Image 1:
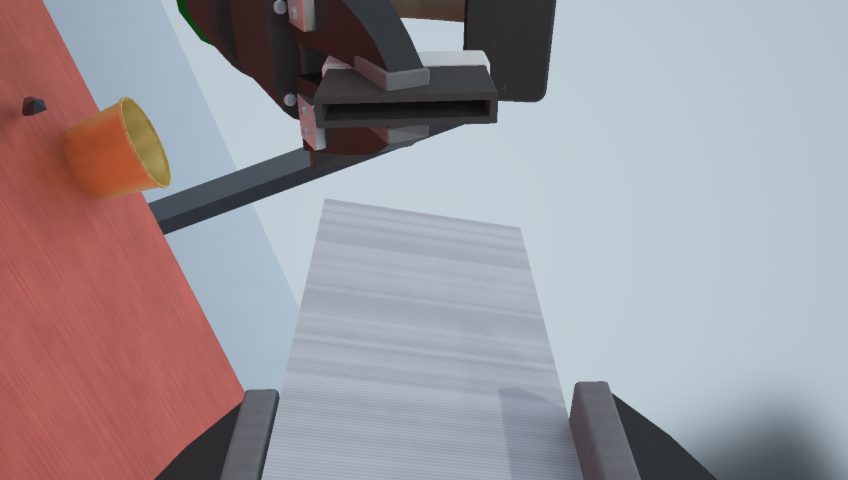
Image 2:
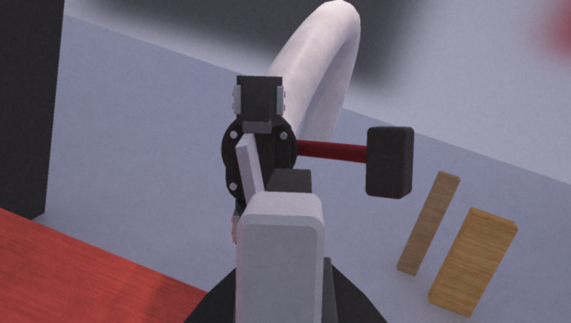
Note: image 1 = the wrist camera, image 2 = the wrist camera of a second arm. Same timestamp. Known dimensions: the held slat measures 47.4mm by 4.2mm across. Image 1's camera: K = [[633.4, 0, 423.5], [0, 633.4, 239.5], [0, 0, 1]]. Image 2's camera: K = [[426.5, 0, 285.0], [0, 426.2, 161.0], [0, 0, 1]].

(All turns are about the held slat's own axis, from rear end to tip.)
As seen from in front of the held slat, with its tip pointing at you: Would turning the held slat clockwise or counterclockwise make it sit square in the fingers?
Clockwise
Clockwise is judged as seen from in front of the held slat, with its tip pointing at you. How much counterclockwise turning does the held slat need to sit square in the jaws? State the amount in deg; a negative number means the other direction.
-11.5
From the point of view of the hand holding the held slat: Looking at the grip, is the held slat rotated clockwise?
Yes
